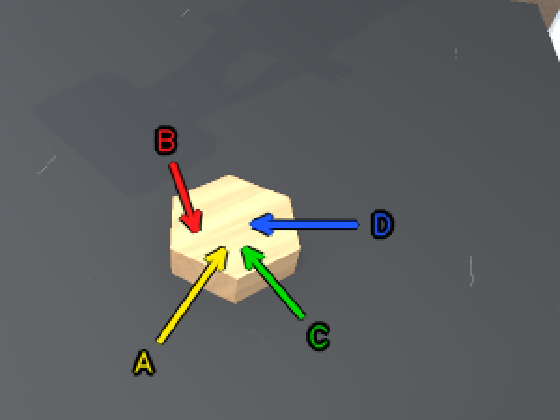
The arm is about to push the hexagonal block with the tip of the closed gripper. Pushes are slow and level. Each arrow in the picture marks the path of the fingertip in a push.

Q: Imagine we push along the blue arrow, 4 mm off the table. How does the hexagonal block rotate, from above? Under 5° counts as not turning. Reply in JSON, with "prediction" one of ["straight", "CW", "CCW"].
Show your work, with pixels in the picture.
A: The push goes from (355, 224) to (254, 224).
In the picture, it goes mostly left.
The center of mass is at (231, 234). Projected to the push's height, it's at (231, 239).
The push's line passes above the center of mass.
Pushing left, above the center of mass, turns it counterclockwise.
Answer: {"prediction": "CCW"}
